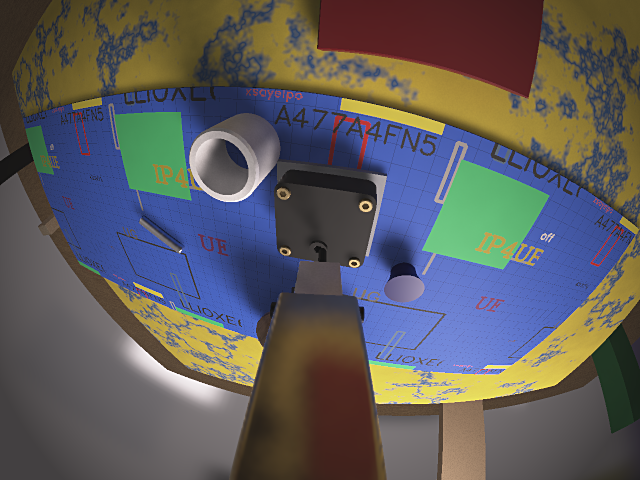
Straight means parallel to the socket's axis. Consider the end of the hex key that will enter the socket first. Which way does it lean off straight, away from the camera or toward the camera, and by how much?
Away from the camera, 12.6°

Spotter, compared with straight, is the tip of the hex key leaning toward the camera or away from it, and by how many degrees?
Away from the camera, 12.6°

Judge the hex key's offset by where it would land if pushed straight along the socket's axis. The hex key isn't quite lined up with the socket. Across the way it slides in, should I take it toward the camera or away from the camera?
away

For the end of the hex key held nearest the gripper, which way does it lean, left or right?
right

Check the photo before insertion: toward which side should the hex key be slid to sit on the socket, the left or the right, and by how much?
The left, 3 mm

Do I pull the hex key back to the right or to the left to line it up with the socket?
left
